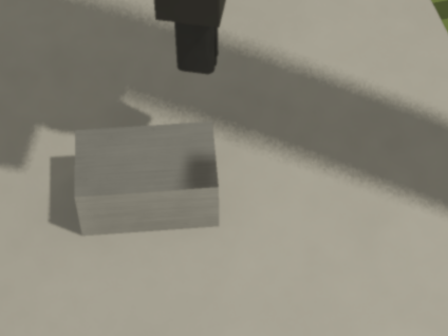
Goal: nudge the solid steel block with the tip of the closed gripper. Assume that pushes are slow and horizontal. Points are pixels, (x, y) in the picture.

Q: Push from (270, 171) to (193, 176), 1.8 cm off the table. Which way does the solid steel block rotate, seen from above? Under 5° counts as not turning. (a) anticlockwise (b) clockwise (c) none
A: c
